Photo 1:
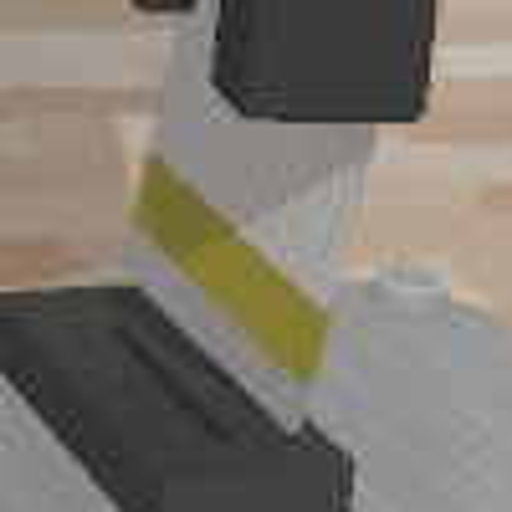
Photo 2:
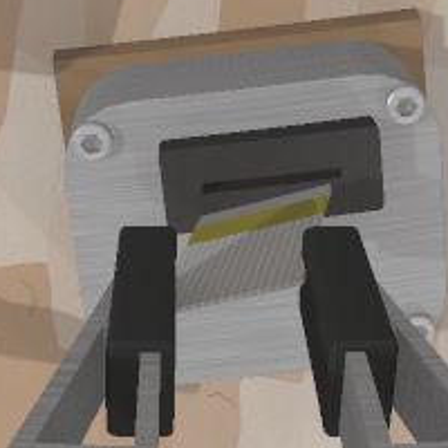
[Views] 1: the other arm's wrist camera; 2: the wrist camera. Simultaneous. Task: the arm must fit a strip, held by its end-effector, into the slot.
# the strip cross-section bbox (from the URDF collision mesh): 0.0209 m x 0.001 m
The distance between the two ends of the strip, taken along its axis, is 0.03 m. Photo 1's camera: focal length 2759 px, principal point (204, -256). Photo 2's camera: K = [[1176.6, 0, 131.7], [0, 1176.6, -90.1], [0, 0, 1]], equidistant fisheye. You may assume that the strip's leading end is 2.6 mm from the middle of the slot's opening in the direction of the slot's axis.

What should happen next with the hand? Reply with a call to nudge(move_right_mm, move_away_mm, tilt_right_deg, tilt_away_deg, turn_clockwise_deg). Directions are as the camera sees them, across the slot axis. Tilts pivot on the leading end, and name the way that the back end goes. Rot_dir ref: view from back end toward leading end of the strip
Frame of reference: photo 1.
nudge(-2.8, 0.4, -7, 12, 14)

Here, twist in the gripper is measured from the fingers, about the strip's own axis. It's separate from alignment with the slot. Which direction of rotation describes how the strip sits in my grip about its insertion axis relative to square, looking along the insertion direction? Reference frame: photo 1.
Counterclockwise

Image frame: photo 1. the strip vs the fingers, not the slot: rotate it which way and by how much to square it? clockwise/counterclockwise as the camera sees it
clockwise, 21°

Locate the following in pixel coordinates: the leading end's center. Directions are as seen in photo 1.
(207, 345)

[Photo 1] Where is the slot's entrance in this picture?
(164, 374)

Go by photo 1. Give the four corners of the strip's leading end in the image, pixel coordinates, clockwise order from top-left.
(119, 266), (131, 264), (300, 431), (289, 434)

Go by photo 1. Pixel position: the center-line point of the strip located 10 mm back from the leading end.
(236, 226)

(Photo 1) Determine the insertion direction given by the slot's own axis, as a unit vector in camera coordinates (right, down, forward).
[-0.10, 0.98, 0.16]

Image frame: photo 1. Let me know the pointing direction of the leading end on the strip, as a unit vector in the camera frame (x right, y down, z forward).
[-0.21, 0.91, 0.36]

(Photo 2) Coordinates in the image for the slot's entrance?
(273, 181)

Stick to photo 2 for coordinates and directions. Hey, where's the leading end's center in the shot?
(265, 203)

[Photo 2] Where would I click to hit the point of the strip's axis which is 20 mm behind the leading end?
(241, 264)

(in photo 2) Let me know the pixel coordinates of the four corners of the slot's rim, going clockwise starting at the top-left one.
(202, 184), (341, 168), (342, 177), (204, 194)

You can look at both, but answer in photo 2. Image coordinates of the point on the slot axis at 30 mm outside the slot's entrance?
(290, 266)

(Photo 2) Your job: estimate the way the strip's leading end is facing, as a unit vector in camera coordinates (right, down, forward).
[0.27, -0.19, 0.95]

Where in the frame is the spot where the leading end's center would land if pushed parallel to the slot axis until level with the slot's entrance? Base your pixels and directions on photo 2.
(264, 196)

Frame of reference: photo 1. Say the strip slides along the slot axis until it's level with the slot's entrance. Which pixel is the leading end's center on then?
(203, 380)

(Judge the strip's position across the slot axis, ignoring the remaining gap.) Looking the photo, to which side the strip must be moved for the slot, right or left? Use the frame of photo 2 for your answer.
Right
